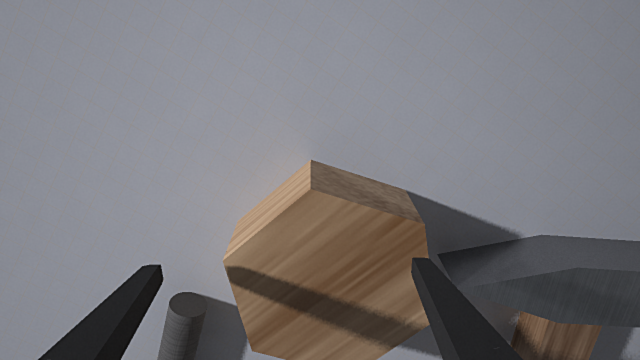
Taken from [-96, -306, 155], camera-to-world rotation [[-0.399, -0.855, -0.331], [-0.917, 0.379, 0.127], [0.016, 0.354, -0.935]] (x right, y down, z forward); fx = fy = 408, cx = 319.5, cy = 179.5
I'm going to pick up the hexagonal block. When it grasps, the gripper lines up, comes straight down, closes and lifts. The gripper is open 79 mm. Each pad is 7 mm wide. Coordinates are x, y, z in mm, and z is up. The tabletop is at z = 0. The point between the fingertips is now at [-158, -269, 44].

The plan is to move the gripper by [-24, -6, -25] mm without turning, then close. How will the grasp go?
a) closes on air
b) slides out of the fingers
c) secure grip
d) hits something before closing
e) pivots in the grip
c

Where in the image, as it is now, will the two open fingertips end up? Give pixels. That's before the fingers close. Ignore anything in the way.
[230, 277] and [432, 272]
